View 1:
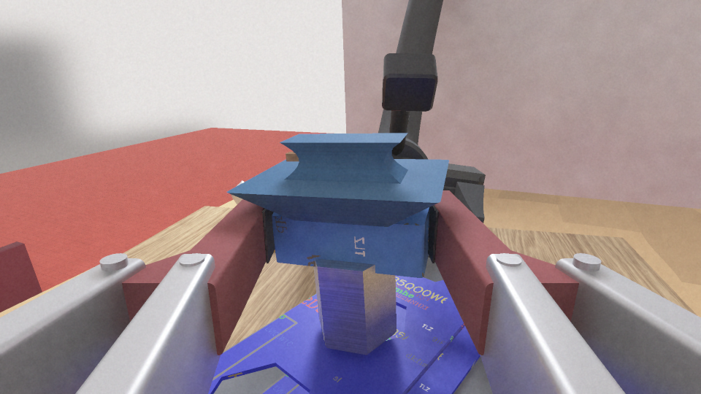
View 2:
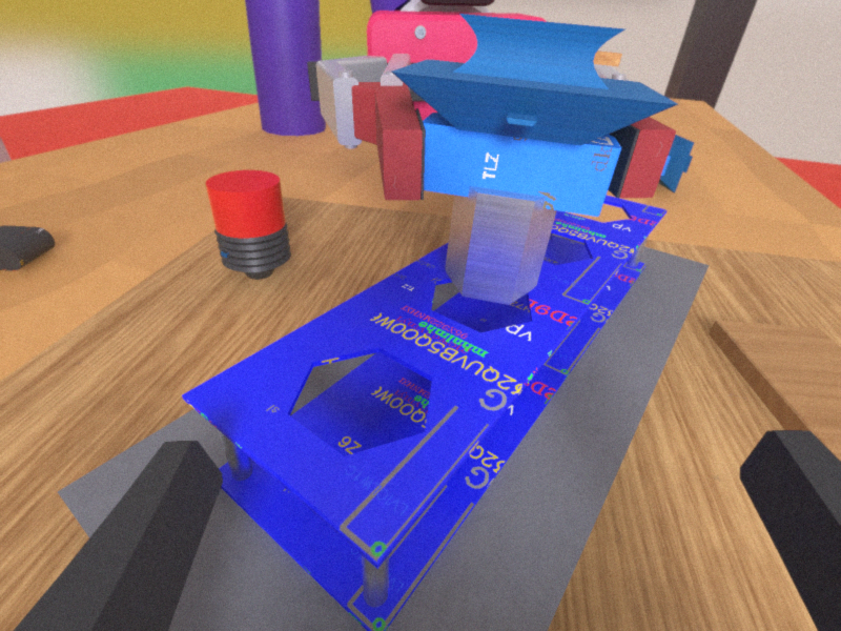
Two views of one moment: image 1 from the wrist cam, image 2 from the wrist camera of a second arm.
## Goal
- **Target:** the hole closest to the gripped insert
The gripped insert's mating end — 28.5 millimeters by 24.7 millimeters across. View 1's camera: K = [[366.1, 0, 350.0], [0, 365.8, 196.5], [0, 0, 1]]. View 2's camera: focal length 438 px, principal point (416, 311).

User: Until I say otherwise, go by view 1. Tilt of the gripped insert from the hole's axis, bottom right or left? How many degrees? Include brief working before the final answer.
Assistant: Bottom at (356, 327)
50 mm back along its center line: (348, 194)
If it were straight, that would be at (352, 194)
The difference has a component of 4.8 px left
At about 3.25 px/mm, that's 4.8 / 3.25 = 1.5 mm
Its rear end leans asin(1.5 / 50) = 2° that way, so its bottom points right
Final answer: right, 2°
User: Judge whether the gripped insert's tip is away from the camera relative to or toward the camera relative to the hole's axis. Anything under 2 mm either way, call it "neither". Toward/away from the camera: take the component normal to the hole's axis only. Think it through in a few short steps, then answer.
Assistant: View 1: bottom at (356, 327), hole at (367, 316)
View 2: bottom at (489, 281), hole at (481, 299)
Let g be the gap along the axis, d the offset away from view 1's camera, and s the offset to the right in view 1
s ≈ -3.8 mm
In view 1 it looks -3.8 mm out along the axis: 0.79 g + 0.61 d + 0.01 s = -3.8
In view 2 it looks 6.1 mm out along the axis: 0.85 g - 0.51 d - 0.14 s = 6.1
Solving: g = 1.6 mm, d = -8.2 mm
Final answer: toward
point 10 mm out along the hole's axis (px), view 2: (485, 270)
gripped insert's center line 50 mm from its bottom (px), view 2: (523, 106)
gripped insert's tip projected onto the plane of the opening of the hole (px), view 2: (488, 285)
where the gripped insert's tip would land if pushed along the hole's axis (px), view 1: (356, 331)
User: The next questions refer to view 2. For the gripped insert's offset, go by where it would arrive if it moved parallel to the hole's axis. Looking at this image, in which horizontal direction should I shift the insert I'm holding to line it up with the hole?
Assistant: To the left.
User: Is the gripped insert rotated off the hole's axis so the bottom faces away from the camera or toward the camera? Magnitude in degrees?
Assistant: 0°
